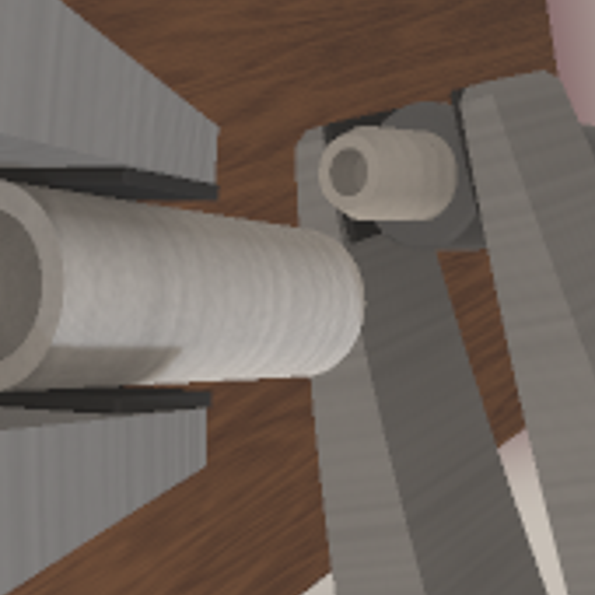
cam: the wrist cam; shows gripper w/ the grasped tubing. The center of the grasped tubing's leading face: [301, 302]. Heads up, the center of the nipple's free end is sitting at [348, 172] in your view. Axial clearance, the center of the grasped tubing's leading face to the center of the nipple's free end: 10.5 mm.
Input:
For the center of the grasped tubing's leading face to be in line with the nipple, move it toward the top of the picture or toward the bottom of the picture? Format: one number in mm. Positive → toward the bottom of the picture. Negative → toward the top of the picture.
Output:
-13.7
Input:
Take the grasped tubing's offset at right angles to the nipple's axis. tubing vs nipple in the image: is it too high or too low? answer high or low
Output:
low
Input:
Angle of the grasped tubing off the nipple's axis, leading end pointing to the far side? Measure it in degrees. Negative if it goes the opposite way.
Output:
10
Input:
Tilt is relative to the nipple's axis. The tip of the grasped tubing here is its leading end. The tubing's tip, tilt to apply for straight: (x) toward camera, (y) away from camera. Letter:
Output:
x
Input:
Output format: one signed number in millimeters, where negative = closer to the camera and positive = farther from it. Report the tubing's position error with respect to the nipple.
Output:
-1.2
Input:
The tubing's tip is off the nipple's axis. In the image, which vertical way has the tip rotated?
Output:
Down
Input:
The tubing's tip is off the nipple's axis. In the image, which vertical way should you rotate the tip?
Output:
Up
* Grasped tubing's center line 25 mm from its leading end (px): [179, 296]
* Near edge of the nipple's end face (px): [379, 171]
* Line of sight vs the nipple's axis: 35 degrees
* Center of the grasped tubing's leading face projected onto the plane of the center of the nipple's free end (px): [357, 298]
